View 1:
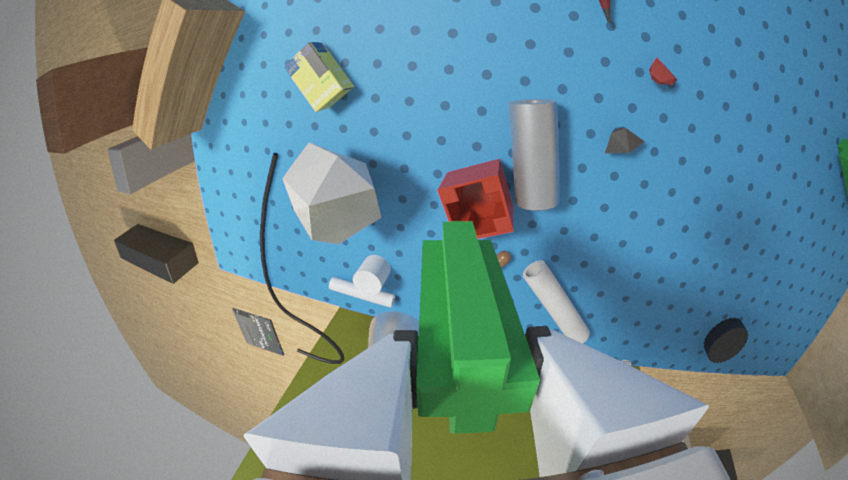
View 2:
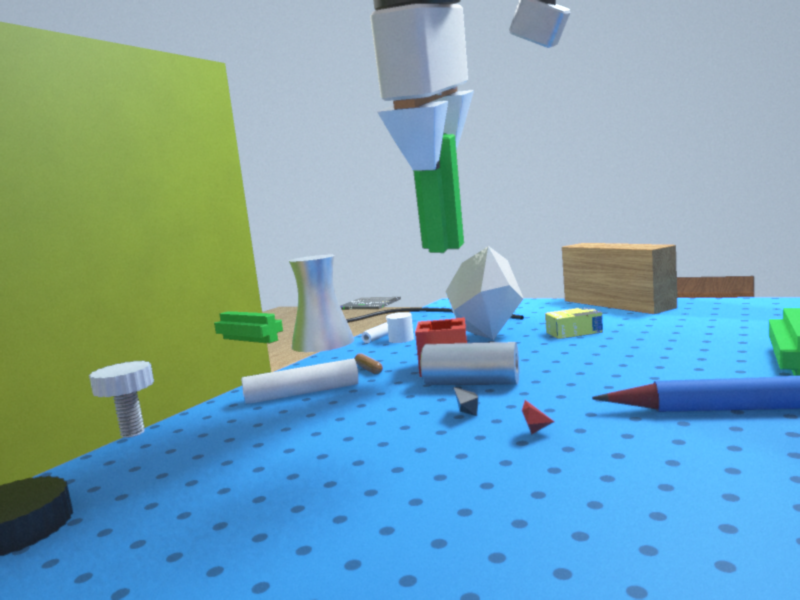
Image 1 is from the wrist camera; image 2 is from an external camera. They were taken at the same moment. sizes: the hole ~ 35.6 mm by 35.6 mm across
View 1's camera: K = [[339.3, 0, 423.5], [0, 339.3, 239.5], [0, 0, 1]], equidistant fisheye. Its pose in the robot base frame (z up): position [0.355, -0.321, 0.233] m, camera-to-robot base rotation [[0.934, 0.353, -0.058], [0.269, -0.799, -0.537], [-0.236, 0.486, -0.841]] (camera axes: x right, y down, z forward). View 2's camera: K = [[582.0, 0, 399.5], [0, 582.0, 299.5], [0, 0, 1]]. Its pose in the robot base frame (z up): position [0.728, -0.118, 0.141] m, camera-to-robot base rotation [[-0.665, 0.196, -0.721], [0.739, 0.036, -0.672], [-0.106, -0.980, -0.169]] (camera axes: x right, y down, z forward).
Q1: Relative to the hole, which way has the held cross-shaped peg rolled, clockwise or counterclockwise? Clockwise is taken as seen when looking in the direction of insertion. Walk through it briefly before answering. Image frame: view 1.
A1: Across its tip, its midline runs from (425, 251) to (486, 251)
Matched to the hole, that would run from (427, 260) to (485, 242)
So it's rolled about 19° clockwise
Final answer: Clockwise

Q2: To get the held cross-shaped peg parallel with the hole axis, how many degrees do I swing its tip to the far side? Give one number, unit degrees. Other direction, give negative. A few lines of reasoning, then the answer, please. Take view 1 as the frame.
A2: Tip at (456, 251)
50 mm back along its center line: (466, 318)
If it were straight, that would be at (433, 325)
The difference has a component of 12.5 px to the near side
At about 2.07 px/mm, that's 12.5 / 2.07 = 6.0 mm
Its tail end leans asin(6.0 / 50) = 7° that way, so its tip points to the far side
Final answer: -7

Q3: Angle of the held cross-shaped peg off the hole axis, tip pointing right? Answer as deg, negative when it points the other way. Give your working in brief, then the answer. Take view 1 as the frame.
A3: Tip at (456, 251)
50 mm back along its center line: (466, 318)
If it were straight, that would be at (433, 325)
The difference has a component of 29.5 px right
At about 2.91 px/mm, that's 29.5 / 2.91 = 10.1 mm
Its tail end leans asin(10.1 / 50) = 12° that way, so its tip points left
Final answer: -12

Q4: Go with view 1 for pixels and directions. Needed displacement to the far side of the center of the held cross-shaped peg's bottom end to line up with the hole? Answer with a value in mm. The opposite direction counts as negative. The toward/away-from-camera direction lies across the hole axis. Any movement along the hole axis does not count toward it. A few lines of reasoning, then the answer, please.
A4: View 1: tip at (456, 251), hole at (475, 210)
View 2: tip at (443, 246), hole at (440, 324)
Let g be the gap along the axis, d the offset away from view 1's camera, and s the offset to the right in view 1
s ≈ -4.5 mm
In view 1 it looks 20.5 mm out along the axis: 0.42 g + 0.91 d + 0.02 s = 20.5
In view 2 it looks 61.6 mm out along the axis: 0.98 g + 0.12 d - 0.18 s = 61.6
Solving: g = 62.8 mm, d = -6.4 mm
Final answer: +6.4
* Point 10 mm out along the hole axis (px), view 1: (474, 217)
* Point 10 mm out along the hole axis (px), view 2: (439, 312)
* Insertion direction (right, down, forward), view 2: [0.11, 0.98, 0.17]
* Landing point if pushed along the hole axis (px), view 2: (450, 323)
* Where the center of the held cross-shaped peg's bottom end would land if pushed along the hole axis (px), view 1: (471, 199)

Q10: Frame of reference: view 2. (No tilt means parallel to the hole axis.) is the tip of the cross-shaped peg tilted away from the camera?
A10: yes
